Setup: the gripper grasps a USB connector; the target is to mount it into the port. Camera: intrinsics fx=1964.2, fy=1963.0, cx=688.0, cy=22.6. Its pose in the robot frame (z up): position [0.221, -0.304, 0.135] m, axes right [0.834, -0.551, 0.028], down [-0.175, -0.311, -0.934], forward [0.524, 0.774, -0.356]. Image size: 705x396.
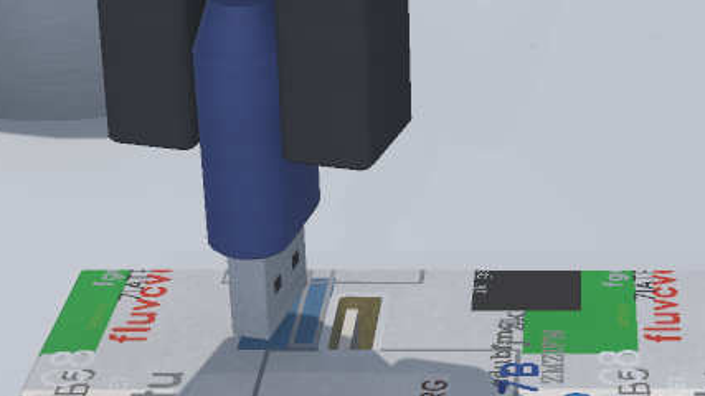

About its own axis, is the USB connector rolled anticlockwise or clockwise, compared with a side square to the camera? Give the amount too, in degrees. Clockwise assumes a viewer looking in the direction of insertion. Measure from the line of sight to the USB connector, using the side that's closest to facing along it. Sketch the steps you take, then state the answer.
Across its lower end, its midline runs from [252, 307] to [289, 312]
Square to the camera, that would run from [251, 311] to [290, 308]
So it's rolled about 24° clockwise
Answer: 24 degrees clockwise

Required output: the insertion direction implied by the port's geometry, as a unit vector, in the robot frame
[0.00, 0.00, -1.00]

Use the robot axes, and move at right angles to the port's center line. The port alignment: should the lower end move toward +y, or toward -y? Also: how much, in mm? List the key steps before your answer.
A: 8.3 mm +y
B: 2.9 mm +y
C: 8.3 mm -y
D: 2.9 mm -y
Move to the right ≈ 9.7 mm, along [0.93, -0.38, 0.00]
Move away from the viewer ≈ 0.8 mm, along [0.38, 0.93, 0.00]
y: 9.7 × -0.38 + 0.8 × 0.93 = -2.9 mm
Answer: D

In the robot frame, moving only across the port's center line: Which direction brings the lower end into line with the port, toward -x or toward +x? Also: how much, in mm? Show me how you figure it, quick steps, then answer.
Move to the right ≈ 9.7 mm, along [0.93, -0.38, 0.00]
Move away from the viewer ≈ 0.8 mm, along [0.38, 0.93, 0.00]
x: 9.7 × 0.93 + 0.8 × 0.38 = 9.3 mm
Answer: 9.3 mm +x

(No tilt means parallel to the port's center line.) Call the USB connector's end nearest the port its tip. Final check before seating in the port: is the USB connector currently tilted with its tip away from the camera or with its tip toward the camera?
It is tilted with its tip 5° away from the camera.

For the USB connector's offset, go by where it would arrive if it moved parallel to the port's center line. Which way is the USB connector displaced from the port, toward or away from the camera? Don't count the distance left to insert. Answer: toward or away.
toward

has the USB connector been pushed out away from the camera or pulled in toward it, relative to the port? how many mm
pulled in toward the camera, 0.8 mm

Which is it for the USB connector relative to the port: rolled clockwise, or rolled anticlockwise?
Clockwise

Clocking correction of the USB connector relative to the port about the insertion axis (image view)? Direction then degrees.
CCW 14 deg

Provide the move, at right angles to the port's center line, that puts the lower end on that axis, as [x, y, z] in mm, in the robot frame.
[9.3, -2.9, 0.0]

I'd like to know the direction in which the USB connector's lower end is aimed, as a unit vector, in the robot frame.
[0.04, 0.08, -1.00]

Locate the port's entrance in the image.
[355, 322]

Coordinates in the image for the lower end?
[270, 309]

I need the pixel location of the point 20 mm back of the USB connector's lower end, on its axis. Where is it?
[261, 161]

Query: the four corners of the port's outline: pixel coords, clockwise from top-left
[339, 296], [382, 296], [372, 350], [326, 350]

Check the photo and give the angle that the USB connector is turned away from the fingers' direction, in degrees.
5

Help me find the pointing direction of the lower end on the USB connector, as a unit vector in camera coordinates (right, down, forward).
[-0.04, 0.90, 0.44]

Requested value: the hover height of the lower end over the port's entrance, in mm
3.0

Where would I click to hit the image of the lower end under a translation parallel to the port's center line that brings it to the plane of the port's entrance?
[272, 332]
